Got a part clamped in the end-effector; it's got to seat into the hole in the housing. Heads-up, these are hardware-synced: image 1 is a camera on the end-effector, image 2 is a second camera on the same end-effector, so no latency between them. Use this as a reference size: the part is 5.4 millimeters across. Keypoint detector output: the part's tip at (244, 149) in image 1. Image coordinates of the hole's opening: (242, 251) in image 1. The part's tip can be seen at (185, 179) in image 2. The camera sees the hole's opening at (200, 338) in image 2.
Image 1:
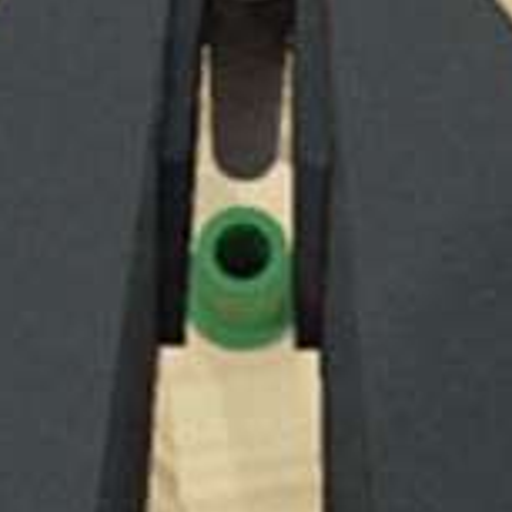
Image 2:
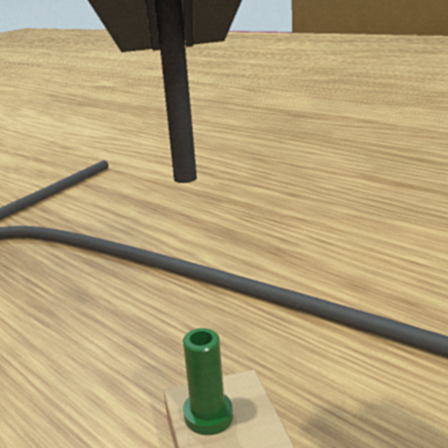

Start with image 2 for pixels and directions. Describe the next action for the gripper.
It's lined up and straight, so guide it straight in.
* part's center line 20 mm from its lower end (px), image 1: (246, 80)
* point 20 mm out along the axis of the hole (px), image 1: (243, 212)
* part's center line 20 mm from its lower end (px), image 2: (177, 92)
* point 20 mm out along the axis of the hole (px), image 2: (194, 271)
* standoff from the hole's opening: 44 mm
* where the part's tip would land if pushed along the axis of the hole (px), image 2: (200, 338)
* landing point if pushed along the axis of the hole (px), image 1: (242, 250)
